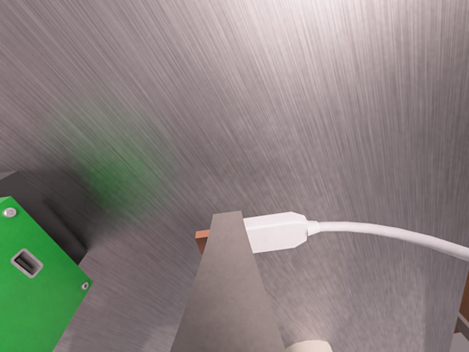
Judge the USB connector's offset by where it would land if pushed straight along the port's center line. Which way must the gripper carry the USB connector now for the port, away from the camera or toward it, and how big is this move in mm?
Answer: Toward the camera, 3.9 mm.

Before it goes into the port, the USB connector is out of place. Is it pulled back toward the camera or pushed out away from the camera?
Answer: Pushed out

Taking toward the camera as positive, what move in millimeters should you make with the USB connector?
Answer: 3.9 mm

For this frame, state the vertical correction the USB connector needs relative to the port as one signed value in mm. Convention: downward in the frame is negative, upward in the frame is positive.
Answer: +0.9 mm
